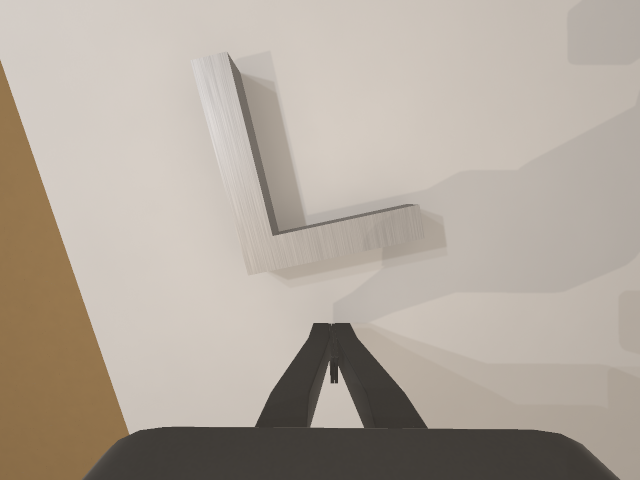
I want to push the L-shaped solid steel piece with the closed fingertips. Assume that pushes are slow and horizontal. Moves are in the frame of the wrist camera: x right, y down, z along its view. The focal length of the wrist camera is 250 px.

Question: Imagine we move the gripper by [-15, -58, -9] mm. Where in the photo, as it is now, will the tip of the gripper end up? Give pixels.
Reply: [304, 233]

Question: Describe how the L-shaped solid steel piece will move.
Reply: It slides along with almost no turn.
